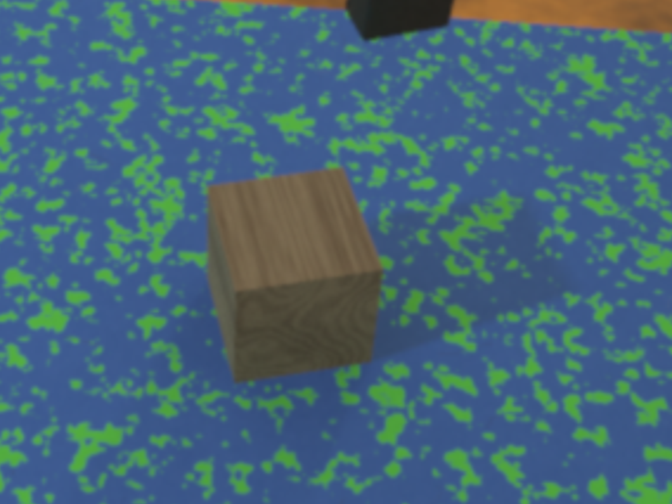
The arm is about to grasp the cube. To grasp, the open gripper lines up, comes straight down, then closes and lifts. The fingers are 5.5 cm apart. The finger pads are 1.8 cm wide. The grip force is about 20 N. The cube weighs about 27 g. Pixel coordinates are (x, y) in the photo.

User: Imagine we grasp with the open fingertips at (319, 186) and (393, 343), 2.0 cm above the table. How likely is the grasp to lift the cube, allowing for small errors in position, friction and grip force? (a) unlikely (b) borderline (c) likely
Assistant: c
